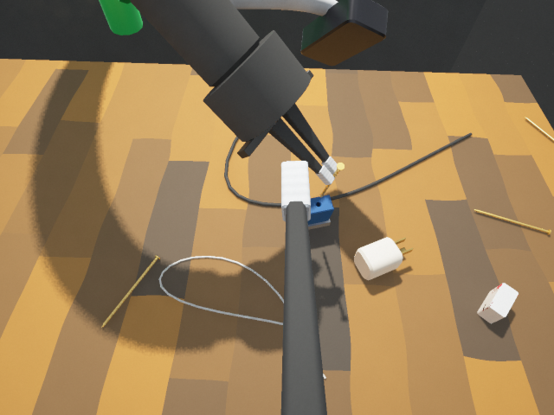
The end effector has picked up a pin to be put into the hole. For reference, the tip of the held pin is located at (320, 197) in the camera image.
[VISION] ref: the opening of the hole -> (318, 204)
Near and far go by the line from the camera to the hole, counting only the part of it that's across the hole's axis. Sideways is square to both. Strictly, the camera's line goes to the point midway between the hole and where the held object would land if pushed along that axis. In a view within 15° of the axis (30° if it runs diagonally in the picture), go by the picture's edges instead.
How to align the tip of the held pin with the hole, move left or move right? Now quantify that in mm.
right, 1 mm

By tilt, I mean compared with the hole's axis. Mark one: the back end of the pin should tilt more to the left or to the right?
left

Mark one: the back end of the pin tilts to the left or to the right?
right

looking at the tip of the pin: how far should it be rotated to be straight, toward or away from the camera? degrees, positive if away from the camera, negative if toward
-7.5°
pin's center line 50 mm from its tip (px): (331, 179)
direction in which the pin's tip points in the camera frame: [-0.06, 0.26, 0.96]
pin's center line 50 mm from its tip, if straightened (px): (330, 172)
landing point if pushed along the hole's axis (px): (317, 203)
